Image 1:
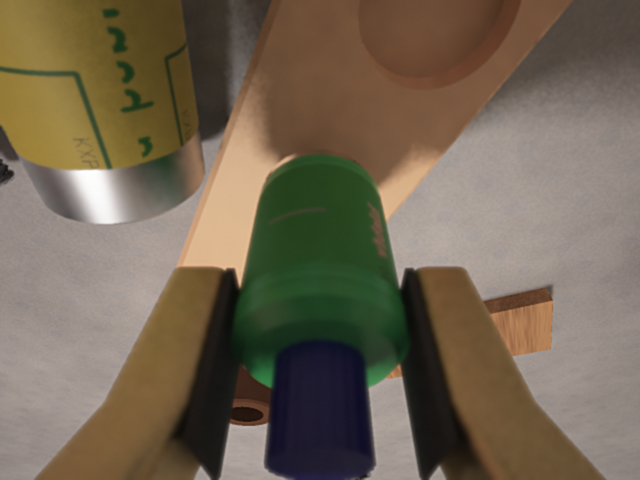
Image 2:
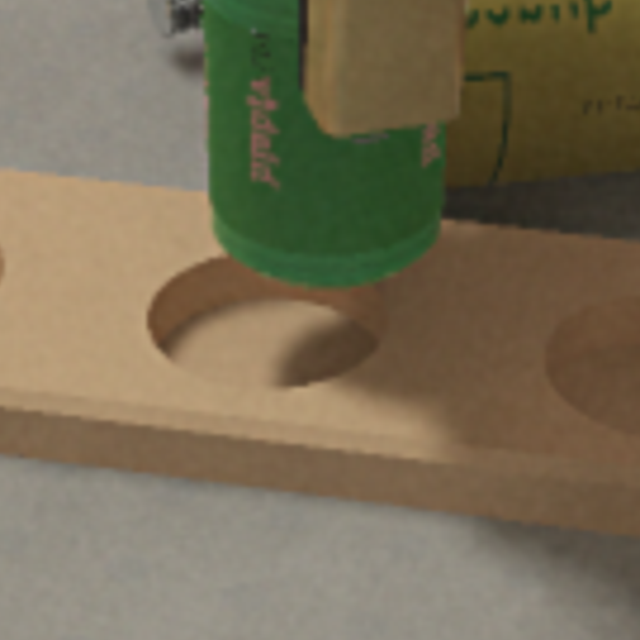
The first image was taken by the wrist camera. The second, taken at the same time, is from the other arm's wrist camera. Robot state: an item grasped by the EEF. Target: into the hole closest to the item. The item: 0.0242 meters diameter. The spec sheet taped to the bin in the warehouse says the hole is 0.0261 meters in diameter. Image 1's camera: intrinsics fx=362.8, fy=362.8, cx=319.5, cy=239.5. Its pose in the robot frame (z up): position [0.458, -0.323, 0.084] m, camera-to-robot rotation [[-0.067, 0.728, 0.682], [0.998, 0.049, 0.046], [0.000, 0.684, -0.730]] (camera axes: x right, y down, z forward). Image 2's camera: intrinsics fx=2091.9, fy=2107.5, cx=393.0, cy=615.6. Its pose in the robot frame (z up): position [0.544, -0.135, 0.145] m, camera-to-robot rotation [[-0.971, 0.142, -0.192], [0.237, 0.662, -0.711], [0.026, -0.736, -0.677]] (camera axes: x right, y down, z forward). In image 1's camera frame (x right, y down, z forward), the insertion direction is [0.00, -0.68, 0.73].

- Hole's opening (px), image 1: [318, 199]
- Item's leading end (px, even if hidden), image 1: [319, 201]
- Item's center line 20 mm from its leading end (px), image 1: [319, 276]
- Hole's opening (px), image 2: [267, 316]
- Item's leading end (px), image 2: [325, 235]
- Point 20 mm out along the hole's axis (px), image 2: [265, 151]
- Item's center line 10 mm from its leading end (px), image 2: [326, 150]
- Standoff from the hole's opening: 9.4 mm
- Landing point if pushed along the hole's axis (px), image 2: [325, 309]
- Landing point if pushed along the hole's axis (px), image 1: [319, 176]

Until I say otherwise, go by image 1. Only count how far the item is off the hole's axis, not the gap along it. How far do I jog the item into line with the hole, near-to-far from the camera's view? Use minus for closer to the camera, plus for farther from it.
+6.4 mm

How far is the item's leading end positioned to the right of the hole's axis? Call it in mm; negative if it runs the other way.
0.4

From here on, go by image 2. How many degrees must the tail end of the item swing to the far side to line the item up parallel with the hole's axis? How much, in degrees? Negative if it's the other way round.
0.0
